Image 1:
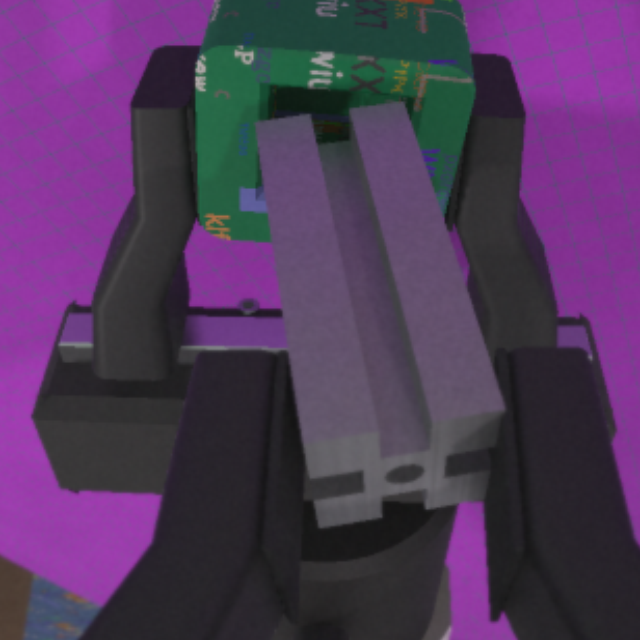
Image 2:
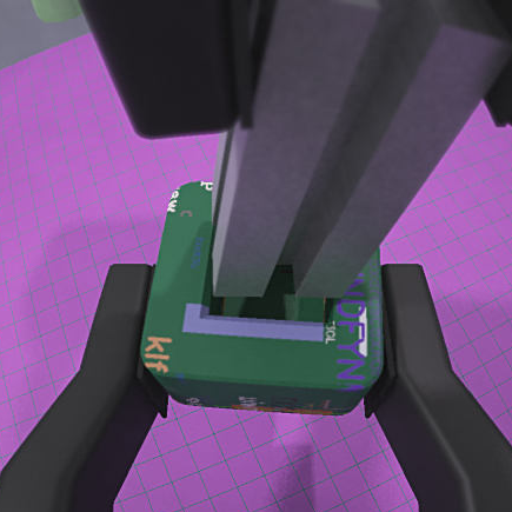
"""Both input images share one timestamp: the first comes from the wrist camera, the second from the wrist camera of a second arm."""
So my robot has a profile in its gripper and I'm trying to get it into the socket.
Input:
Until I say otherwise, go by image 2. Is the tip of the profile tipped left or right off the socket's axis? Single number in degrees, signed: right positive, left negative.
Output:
-10.8
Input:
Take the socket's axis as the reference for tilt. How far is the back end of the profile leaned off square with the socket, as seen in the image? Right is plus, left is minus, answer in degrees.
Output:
10.8°
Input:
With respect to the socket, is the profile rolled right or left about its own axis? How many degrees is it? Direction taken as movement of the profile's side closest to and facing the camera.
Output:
right, 8.3°
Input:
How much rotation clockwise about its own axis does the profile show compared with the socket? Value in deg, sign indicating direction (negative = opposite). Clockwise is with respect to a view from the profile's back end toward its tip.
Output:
-8.3
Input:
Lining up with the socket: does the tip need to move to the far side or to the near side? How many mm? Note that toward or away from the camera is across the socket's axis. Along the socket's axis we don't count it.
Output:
near side, 1.1 mm
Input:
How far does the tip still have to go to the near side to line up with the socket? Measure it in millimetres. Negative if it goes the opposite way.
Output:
1.1
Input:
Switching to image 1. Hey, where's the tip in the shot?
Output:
x=333, y=166
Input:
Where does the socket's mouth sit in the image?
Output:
x=335, y=151
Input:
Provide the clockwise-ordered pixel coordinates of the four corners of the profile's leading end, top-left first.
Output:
x=254, y=122, x=403, y=101, x=403, y=206, x=270, y=226
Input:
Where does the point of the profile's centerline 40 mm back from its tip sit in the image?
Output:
x=388, y=403
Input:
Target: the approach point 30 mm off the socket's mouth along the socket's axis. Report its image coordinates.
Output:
x=326, y=310
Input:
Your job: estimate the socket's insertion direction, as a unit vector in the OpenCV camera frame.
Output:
[0.00, -0.81, 0.59]
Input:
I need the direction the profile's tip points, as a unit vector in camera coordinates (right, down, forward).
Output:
[-0.18, -0.80, 0.57]
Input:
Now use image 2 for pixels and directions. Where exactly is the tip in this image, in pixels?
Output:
x=274, y=240
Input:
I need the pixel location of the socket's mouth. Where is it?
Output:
x=274, y=261
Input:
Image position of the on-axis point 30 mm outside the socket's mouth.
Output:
x=276, y=136
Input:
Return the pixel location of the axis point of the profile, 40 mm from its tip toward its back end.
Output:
x=351, y=34
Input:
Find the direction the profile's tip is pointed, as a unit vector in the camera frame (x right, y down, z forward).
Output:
[-0.18, 0.44, 0.88]
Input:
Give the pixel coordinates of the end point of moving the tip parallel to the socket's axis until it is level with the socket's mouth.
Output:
x=274, y=255
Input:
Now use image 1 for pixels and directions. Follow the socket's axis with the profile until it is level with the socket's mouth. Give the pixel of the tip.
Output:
x=334, y=145
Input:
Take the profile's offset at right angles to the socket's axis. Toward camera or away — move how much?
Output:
1.1 mm away from the camera.
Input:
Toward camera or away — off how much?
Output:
1.1 mm toward the camera.
